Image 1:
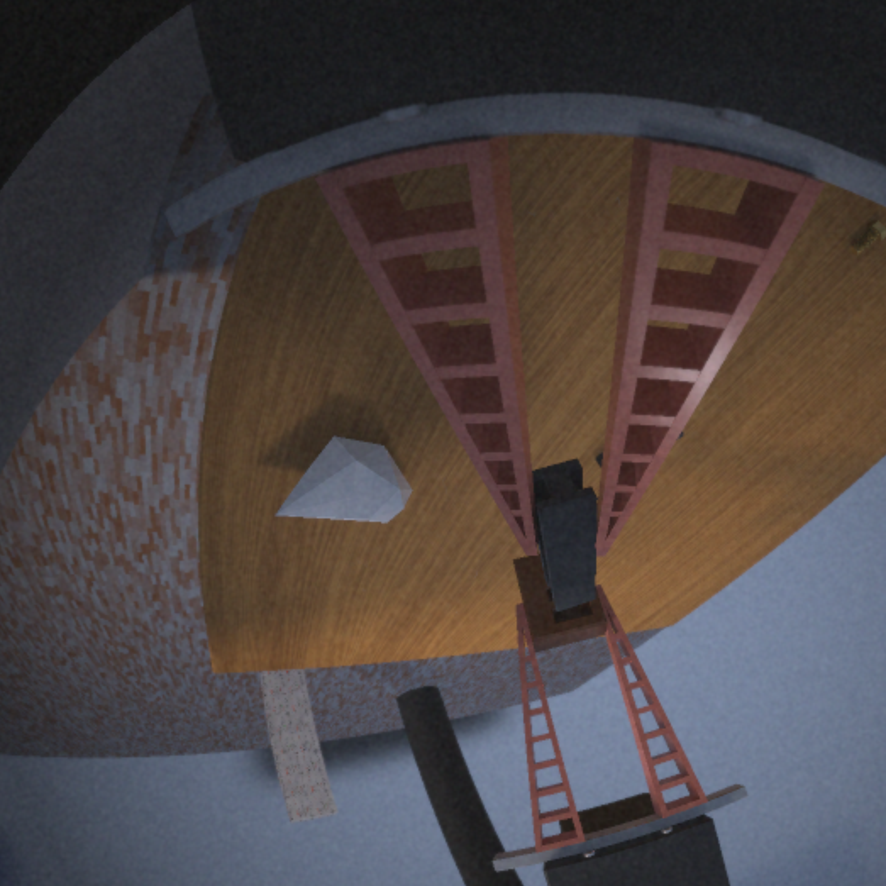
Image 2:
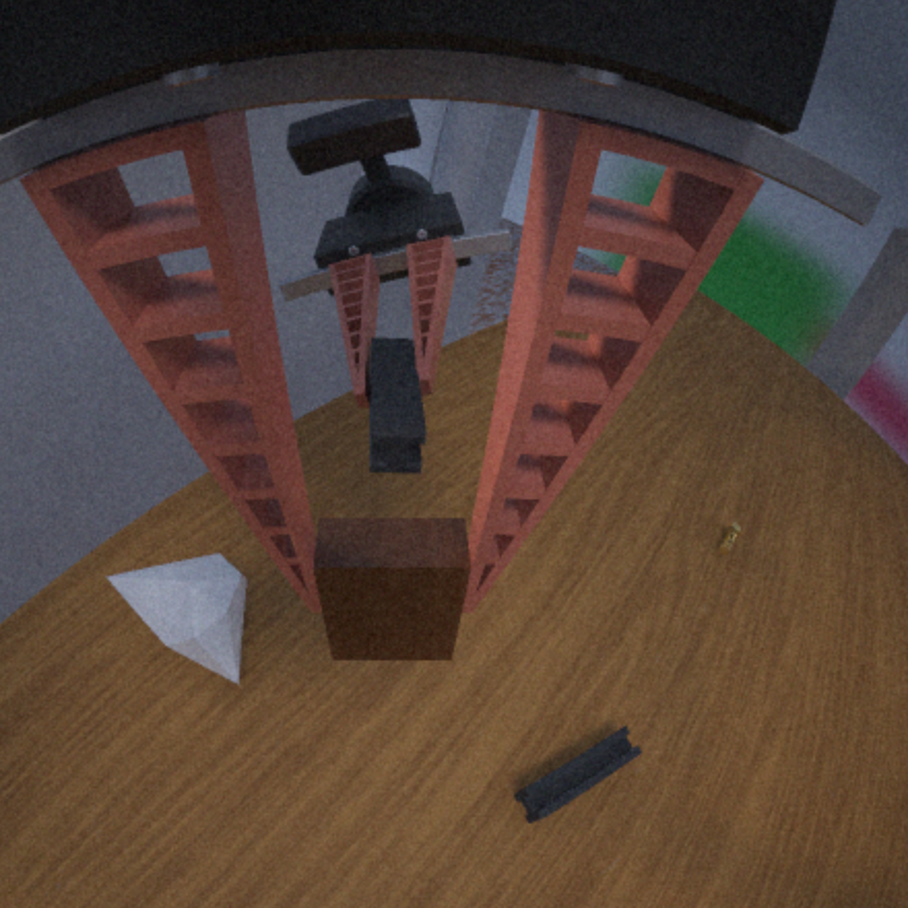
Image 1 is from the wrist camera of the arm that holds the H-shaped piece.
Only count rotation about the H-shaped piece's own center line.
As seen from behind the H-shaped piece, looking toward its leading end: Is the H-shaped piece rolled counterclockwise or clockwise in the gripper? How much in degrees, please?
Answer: 19° counterclockwise
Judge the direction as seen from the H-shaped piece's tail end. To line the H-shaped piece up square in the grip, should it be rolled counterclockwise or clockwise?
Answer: Clockwise
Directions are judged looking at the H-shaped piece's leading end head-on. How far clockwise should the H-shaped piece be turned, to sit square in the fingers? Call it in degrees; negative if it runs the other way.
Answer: -19
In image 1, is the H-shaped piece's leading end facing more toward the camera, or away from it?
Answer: Away
